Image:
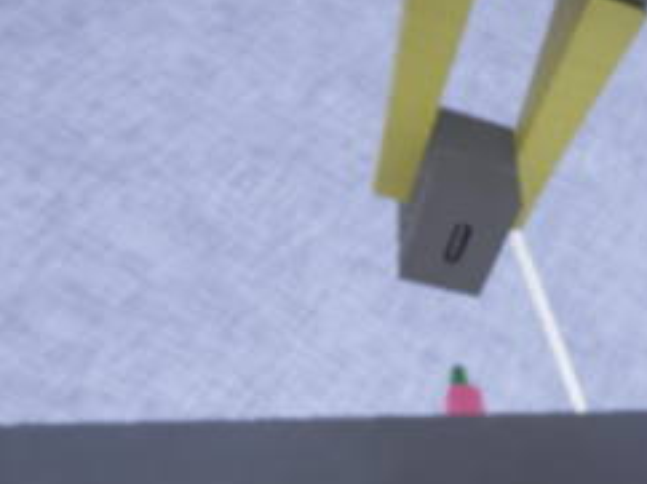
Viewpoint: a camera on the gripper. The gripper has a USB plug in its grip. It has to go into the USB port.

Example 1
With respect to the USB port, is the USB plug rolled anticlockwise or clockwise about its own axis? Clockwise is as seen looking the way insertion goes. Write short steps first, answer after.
Across its tip, its midline runs from (449, 386) to (464, 386)
Matched to the USB port, that would run from (449, 384) to (464, 387)
So it's rolled about 13° anticlockwise
Answer: anticlockwise

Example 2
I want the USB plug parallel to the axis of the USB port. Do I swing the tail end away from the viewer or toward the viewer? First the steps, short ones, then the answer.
If it were straight, the USB plug would be seen about 49° from end-on
It's seen about 34° from end-on
Its tail end leans 49 - 34 = 15° toward the viewer, so its tip points away from the viewer
Answer: away

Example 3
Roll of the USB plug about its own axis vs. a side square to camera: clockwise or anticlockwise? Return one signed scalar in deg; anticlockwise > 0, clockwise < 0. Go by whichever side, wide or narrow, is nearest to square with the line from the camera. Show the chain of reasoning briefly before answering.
Across its tip, its midline runs from (449, 386) to (464, 386)
Square to the camera, that would run from (449, 387) to (464, 384)
So it's rolled about 13° clockwise
Answer: -13

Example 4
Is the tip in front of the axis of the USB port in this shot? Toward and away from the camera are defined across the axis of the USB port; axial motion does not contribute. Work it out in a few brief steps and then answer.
Tip at (456, 386), USB port at (457, 244)
Gap along the axis ≈ 29.5 mm
Pushed straight in, it lands at (450, 260)
Its miss has a component of 15.6 px away from the viewer
Scale that way ≈ 4.51 px/mm
Offset = 15.6 / 4.51 = 3.5 mm
Answer: no

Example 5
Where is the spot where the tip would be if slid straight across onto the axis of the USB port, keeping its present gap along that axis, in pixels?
(465, 371)

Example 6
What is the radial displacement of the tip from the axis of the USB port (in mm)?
3.7 mm
